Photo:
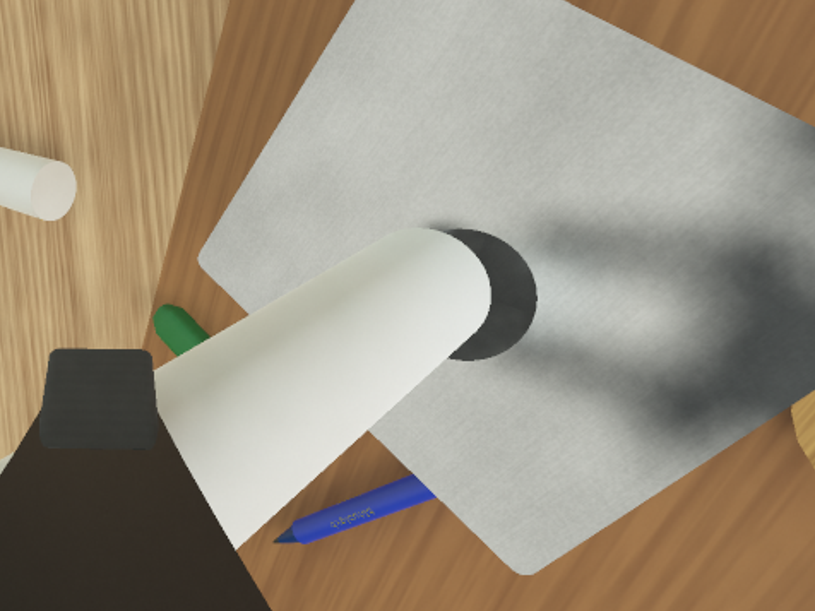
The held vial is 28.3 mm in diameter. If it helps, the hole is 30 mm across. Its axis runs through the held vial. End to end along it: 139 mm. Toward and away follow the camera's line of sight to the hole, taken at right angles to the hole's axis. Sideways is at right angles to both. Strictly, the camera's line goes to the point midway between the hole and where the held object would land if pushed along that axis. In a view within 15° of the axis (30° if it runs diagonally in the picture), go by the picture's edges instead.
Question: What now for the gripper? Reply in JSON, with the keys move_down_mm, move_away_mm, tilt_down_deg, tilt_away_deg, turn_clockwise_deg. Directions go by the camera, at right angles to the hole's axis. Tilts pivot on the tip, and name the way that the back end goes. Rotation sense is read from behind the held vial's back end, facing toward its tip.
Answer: {"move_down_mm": 4.7, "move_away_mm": -4.4, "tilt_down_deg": -8, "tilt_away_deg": -7, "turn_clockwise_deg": 0}
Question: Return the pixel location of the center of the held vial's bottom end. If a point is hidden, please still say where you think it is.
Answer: (423, 287)
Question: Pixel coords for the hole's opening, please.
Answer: (459, 295)
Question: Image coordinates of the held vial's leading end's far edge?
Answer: (375, 306)
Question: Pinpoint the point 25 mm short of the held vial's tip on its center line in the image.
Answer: (370, 325)
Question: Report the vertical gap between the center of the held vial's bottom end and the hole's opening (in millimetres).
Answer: 4.3
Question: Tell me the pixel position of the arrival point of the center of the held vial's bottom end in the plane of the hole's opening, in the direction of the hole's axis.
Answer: (430, 284)
